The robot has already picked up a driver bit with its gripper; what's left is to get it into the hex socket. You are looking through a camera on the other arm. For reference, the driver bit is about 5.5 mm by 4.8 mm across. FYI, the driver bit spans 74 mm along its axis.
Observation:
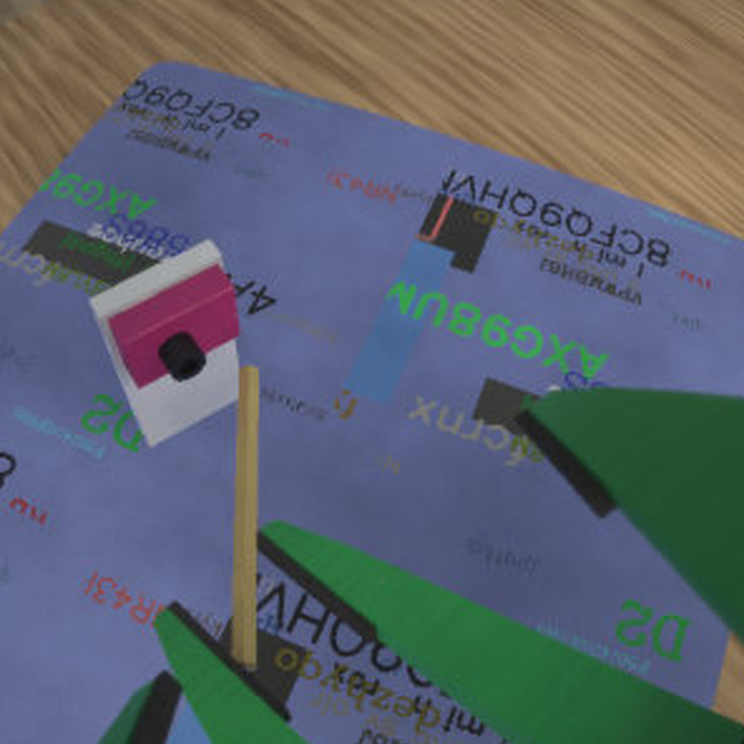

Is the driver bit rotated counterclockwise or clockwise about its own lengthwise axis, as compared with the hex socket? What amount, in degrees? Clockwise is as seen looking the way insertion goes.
Unclear from this view: somewhere between 30° clockwise and 20° counterclockwise. I'd look again from closer, or from another side.

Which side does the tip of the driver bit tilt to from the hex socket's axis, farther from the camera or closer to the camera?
Farther

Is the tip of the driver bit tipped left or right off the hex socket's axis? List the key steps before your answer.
Tip at [249, 371]
50 mm back along its center line: [245, 557]
If it were straight, that would be at [367, 534]
The difference has a component of 112.2 px left
At about 4.7 px/mm, that's 112.2 / 4.7 = 23.9 mm
Its rear end leans asin(23.9 / 50) = 29° that way, so its tip points right
So: Right
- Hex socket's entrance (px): [189, 367]
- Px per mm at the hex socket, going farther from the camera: 2.1
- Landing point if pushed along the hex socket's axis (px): [227, 339]
